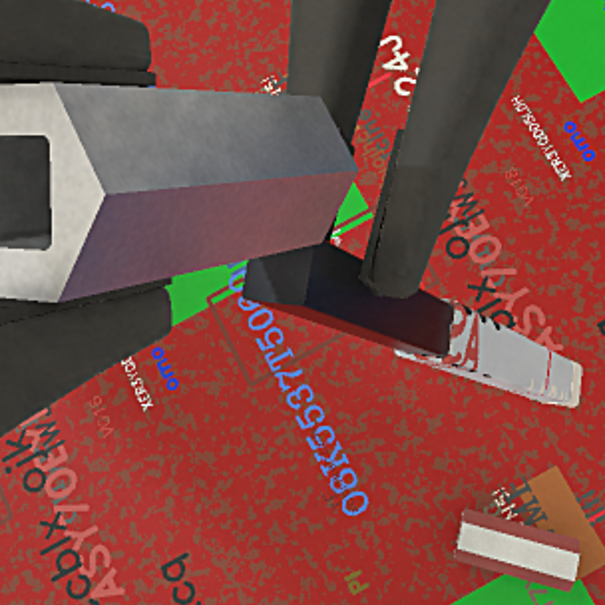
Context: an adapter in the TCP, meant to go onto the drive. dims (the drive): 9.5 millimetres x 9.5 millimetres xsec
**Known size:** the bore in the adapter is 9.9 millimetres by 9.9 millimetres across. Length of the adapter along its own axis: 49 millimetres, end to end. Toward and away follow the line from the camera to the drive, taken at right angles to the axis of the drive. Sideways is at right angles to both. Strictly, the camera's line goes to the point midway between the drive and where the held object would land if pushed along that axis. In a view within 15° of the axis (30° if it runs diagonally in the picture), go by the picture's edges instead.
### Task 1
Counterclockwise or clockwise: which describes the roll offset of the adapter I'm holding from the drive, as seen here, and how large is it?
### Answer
Counterclockwise, 1.9°.
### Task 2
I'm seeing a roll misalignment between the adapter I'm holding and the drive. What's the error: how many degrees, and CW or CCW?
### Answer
1.9° CCW
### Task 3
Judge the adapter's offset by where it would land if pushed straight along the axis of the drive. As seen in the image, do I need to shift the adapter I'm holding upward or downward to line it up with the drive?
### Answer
downward
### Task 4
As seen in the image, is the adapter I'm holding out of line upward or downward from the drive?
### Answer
upward
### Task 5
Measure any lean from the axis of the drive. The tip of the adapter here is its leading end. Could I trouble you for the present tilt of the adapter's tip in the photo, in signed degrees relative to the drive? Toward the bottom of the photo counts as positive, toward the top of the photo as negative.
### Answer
-17.3°
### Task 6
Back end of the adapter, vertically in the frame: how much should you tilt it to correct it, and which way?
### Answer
17.3°, up
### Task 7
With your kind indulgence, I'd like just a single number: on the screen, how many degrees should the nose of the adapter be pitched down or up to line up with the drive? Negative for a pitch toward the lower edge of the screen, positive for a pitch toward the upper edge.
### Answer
-17.3°
